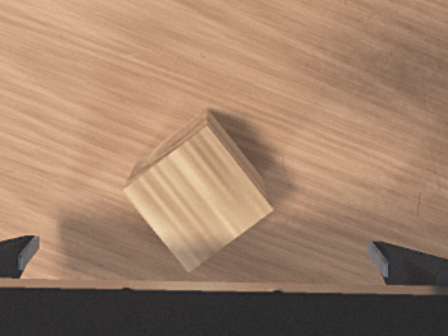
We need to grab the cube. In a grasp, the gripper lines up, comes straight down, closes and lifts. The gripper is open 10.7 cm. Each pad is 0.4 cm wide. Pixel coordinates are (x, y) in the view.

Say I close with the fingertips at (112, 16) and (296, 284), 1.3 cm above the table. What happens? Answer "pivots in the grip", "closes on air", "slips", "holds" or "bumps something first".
holds
